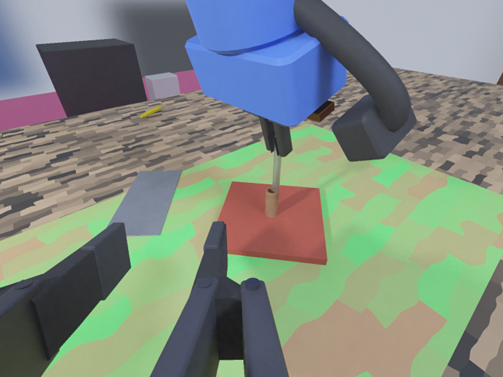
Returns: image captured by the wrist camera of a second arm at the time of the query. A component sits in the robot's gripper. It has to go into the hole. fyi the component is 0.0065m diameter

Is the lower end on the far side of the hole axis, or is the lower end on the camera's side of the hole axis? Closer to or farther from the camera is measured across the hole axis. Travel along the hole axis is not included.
far side
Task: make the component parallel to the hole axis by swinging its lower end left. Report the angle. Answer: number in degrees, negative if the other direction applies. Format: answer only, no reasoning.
0.0
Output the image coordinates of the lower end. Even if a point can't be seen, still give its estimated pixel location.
[275, 187]
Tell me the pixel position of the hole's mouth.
[272, 190]
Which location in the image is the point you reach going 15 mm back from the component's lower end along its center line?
[276, 173]
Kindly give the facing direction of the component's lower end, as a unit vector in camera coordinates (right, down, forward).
[0.00, 0.81, 0.59]
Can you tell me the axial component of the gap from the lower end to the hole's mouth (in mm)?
1
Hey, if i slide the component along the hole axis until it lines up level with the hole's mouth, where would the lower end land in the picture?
[275, 188]
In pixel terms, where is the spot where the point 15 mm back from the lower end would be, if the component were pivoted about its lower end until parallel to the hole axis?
[276, 173]
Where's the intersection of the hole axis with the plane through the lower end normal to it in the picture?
[272, 189]
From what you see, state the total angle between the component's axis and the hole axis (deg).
0.0
